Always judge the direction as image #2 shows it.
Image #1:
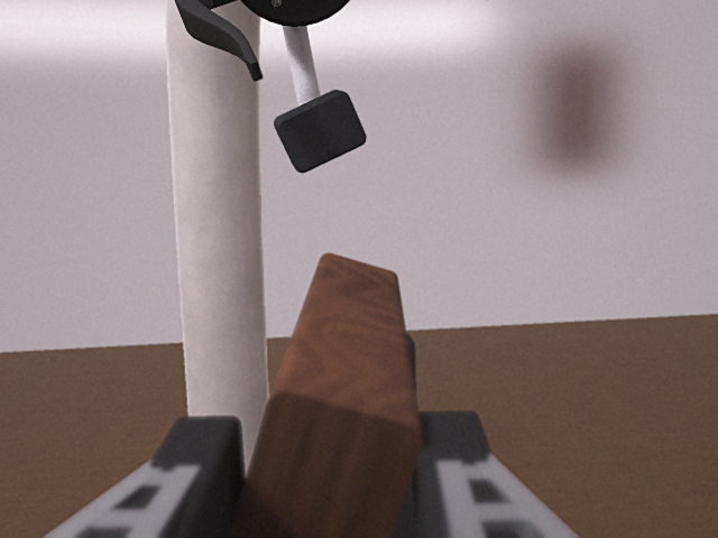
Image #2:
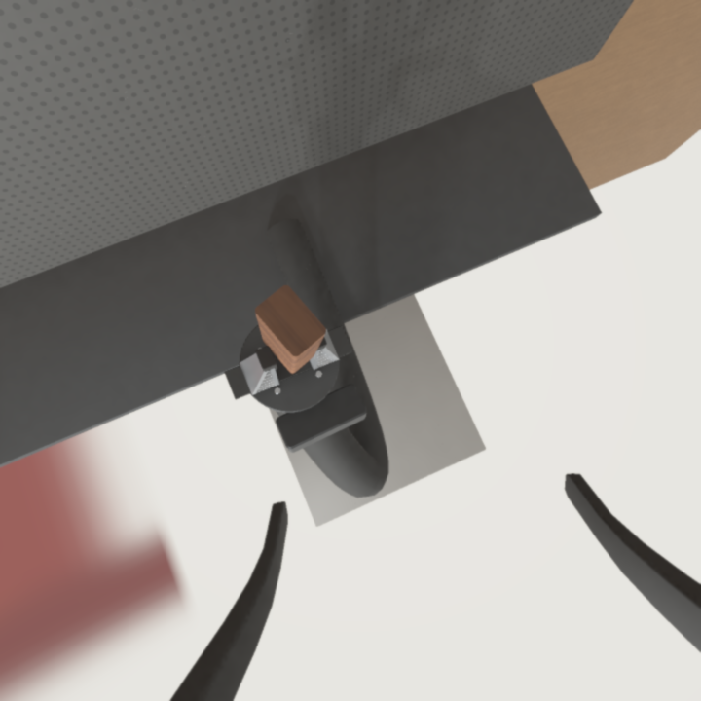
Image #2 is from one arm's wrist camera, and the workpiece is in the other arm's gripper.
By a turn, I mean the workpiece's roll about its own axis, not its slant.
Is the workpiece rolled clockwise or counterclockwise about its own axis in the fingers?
counterclockwise
